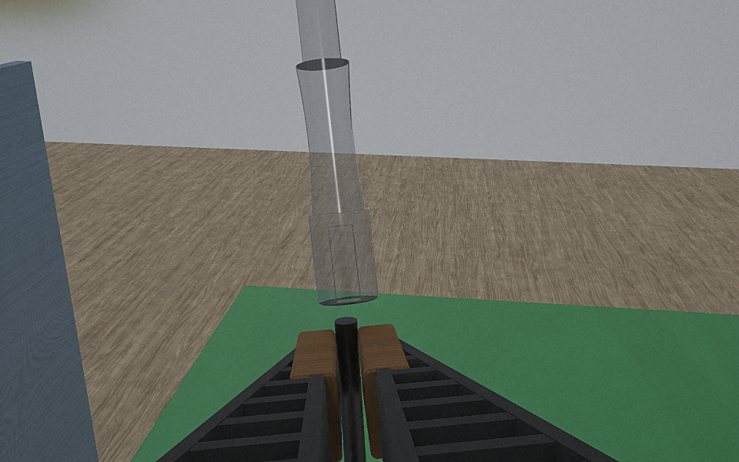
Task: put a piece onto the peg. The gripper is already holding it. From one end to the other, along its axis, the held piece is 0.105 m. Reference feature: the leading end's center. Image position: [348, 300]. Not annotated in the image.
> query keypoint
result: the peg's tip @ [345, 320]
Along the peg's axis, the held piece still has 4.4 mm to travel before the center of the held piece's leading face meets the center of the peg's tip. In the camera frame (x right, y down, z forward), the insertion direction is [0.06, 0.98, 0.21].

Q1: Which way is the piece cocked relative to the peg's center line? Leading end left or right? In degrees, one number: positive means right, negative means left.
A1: 2

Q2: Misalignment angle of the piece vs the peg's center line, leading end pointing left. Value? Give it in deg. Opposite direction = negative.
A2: -2

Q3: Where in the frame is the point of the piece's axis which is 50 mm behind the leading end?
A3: [324, 82]

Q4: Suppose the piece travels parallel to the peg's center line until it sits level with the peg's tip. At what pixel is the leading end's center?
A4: [349, 318]

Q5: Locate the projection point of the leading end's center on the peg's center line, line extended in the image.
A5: [344, 302]

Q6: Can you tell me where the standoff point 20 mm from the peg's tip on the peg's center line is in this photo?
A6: [340, 235]

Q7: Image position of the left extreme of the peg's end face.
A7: [334, 321]

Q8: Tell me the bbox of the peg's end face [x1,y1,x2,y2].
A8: [334, 316, 357, 324]

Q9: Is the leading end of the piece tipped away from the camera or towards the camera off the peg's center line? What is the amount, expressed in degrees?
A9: towards, 10 degrees

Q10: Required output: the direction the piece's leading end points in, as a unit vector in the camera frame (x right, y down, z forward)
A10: [0.11, 0.99, 0.03]

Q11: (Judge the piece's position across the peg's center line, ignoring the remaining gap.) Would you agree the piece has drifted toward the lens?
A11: No

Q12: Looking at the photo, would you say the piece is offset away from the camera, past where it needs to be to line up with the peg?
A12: Yes
